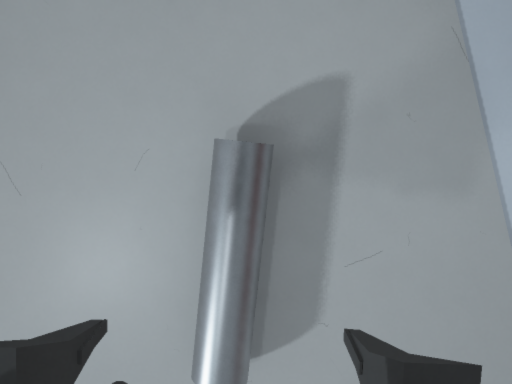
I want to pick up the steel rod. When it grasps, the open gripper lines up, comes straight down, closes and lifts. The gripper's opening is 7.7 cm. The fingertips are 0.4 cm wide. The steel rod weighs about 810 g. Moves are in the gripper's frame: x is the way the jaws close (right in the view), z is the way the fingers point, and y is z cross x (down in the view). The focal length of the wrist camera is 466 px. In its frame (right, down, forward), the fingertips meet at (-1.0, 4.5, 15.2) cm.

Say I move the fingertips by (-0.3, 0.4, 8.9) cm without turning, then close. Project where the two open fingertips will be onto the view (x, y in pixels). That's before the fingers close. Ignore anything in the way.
(156, 265) and (304, 270)

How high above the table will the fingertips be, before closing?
2.8 cm

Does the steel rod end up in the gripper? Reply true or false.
false

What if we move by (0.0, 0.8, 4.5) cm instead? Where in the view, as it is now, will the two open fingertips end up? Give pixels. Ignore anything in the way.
(141, 300) and (322, 307)

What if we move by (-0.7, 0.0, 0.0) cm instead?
(86, 323) and (322, 332)

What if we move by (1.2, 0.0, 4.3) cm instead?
(168, 286) and (352, 293)

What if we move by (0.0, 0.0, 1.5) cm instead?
(121, 308) and (335, 316)

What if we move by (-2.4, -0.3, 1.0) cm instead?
(48, 302) and (270, 310)

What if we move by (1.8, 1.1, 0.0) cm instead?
(161, 359) and (395, 368)
